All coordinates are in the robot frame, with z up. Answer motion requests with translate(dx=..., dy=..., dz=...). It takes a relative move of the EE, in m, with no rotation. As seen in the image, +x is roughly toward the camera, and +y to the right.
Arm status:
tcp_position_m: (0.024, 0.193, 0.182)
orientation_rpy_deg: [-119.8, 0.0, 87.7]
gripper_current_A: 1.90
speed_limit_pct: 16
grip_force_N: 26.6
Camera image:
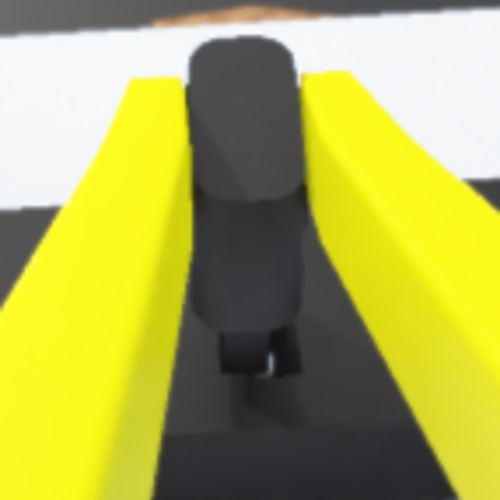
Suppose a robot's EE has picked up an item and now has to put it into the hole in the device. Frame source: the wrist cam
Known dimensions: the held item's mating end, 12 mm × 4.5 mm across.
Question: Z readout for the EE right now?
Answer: 0.182 m

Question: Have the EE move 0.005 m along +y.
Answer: translate(dx=0.000, dy=0.005, dz=0.000)
